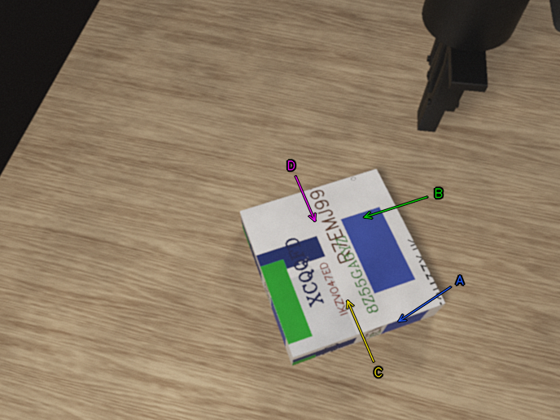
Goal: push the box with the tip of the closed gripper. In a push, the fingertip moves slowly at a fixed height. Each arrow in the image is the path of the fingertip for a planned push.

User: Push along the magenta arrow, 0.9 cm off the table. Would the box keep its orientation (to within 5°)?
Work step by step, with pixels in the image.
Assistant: The push goes from (295, 176) to (314, 220).
In the image, it goes mostly down.
The center of mass is at (336, 262). Projected to the push's height, it's at (335, 266).
The push's line passes through the center of mass.
Pushing down, through the center of mass, slides it with almost no turn.
Answer: Yes
